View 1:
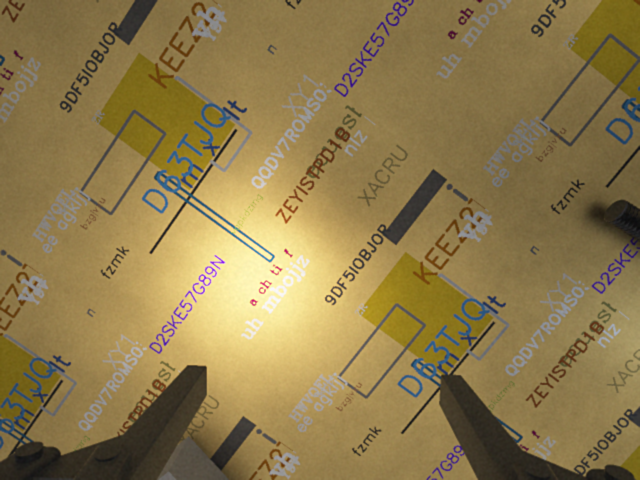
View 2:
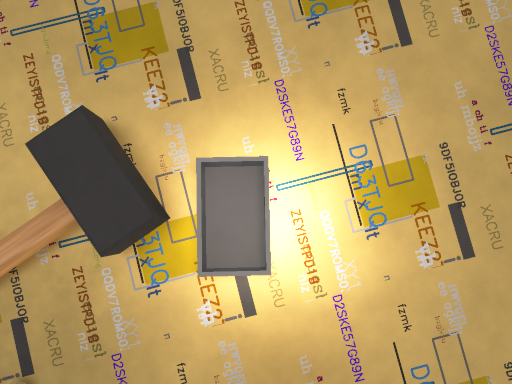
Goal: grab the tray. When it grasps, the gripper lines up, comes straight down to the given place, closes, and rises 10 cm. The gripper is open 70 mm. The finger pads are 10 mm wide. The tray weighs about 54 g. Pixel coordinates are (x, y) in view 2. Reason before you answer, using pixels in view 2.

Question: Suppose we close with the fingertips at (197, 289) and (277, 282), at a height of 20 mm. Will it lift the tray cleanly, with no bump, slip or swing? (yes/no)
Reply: Way in: clear.
Between the pads: nothing. They close 4 mm to the side of it.
Answer: no
